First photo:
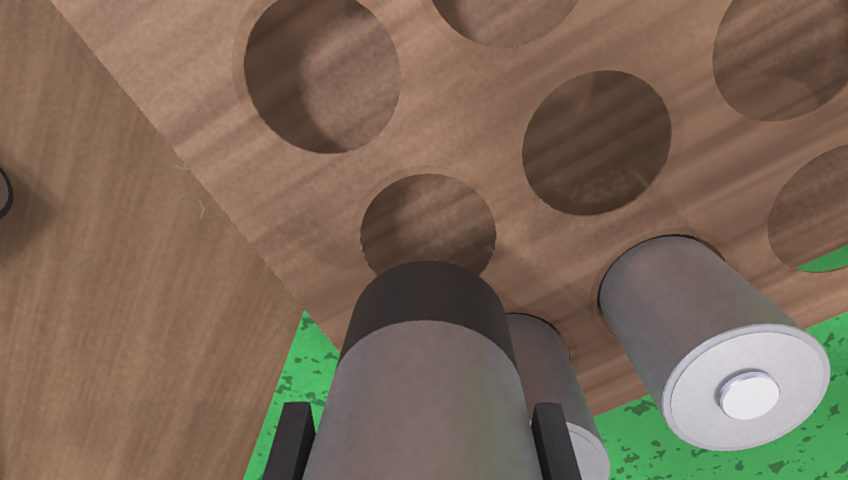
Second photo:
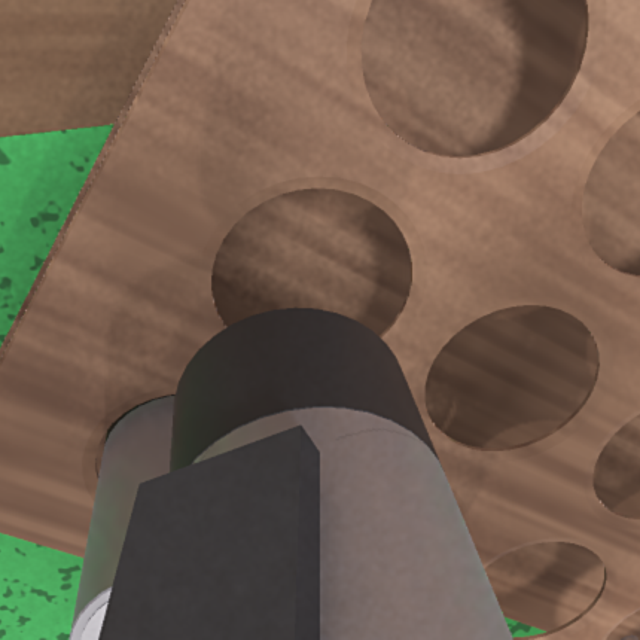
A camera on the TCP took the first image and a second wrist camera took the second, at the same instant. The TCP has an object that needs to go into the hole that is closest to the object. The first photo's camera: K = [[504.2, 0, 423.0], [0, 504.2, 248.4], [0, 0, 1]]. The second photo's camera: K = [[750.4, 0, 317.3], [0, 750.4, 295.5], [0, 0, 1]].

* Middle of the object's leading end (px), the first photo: [428, 329]
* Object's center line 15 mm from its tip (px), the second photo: [307, 503]
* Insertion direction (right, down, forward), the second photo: [-0.12, -0.50, 0.86]
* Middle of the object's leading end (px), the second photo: [291, 408]
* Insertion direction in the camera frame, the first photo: [0.00, -0.43, 0.90]
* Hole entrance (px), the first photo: [428, 240]

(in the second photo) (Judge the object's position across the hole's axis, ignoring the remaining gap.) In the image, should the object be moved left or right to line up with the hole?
Right

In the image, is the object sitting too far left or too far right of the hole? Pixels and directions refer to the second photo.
Left
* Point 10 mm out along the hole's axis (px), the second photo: [323, 324]
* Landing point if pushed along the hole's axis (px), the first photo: [428, 266]
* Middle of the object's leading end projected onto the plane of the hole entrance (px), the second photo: [276, 304]
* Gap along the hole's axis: 22.8 mm
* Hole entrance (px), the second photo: [313, 285]

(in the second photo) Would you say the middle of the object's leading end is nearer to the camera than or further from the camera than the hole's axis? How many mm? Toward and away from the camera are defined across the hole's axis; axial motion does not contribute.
1.8 mm further

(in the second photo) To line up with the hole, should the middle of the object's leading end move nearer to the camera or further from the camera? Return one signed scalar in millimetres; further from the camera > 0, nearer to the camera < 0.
-1.8

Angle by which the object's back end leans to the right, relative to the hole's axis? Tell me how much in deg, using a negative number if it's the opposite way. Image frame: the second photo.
+1

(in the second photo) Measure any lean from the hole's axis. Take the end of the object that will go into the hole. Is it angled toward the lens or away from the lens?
Away from the lens

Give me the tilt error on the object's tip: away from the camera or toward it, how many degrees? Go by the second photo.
Away from the camera, 2°
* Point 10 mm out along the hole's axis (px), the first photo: [428, 263]
